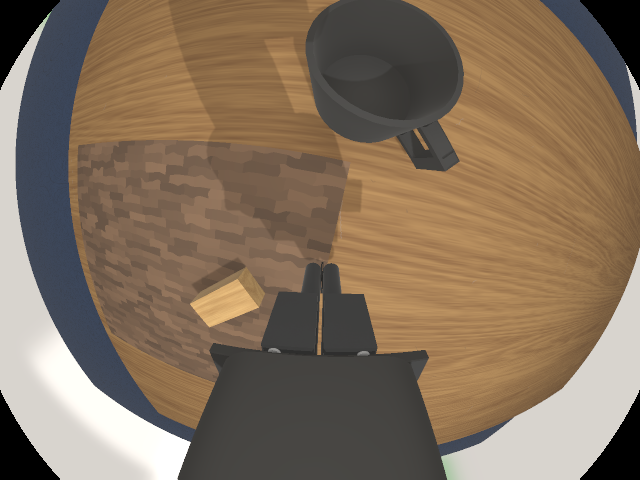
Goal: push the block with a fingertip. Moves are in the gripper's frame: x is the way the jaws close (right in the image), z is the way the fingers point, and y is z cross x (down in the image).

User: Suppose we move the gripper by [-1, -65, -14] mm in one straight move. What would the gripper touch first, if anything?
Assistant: Nothing

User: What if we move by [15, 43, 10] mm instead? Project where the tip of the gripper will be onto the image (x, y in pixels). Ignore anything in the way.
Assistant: [337, 307]

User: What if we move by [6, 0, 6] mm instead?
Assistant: [330, 267]

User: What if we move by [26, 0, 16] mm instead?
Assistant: [352, 263]

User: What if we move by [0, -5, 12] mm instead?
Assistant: [322, 259]

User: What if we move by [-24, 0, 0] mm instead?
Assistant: [292, 269]
